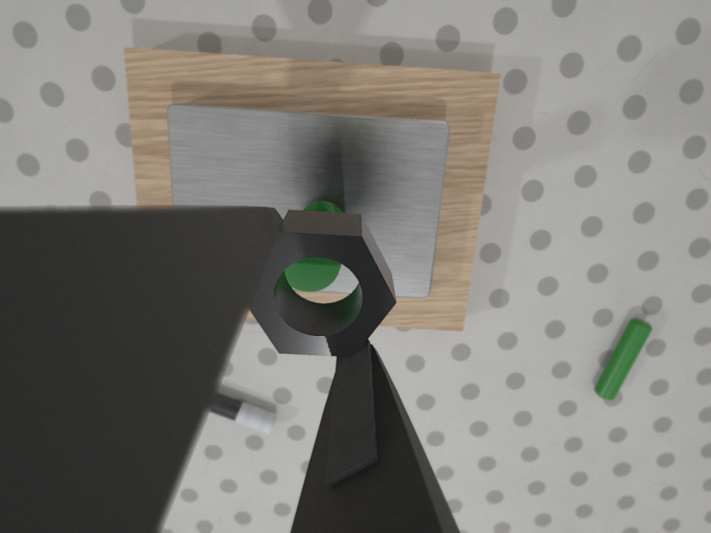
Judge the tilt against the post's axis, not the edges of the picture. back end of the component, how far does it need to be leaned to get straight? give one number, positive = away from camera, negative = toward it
-6°
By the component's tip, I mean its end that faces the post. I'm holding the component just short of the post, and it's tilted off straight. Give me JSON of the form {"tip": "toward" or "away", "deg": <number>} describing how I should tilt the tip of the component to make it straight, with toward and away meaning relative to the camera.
{"tip": "away", "deg": 6}
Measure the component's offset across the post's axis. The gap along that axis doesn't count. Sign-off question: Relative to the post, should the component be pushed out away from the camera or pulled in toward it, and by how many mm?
Out away from the camera, 4.7 mm
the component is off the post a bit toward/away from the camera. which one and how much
toward, 4.7 mm
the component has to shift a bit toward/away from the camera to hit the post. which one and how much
away, 4.7 mm
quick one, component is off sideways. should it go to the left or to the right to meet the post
to the left
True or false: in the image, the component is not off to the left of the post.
True
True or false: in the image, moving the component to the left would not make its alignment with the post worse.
True
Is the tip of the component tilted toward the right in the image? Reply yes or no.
no
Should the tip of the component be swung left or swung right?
It should be swung right.
